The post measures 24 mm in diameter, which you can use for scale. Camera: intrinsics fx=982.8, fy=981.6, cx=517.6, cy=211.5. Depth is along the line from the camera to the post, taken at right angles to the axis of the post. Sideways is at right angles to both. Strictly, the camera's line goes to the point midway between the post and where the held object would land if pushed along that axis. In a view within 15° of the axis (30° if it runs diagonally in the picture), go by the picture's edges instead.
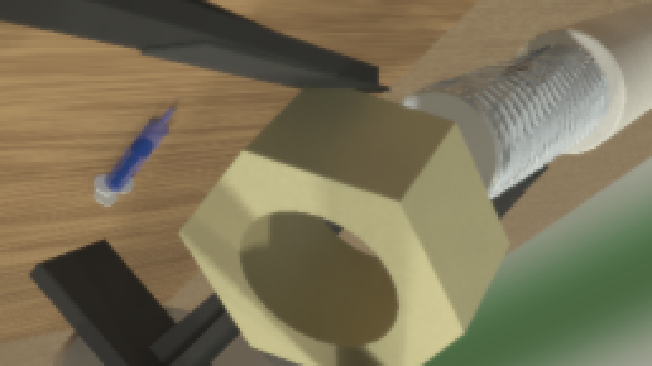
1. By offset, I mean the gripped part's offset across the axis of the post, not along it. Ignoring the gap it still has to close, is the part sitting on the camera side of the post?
No

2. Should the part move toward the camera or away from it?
toward

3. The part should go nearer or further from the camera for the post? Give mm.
Nearer, 1 mm.

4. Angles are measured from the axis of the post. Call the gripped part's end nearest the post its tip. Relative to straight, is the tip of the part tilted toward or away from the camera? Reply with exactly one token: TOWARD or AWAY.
TOWARD

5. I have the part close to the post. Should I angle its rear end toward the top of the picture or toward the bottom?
Top

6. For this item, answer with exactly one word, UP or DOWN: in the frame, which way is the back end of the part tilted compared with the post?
DOWN

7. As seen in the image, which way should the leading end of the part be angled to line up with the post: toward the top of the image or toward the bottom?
bottom

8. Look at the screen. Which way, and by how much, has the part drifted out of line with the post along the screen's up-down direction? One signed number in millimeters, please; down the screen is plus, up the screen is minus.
+2 mm
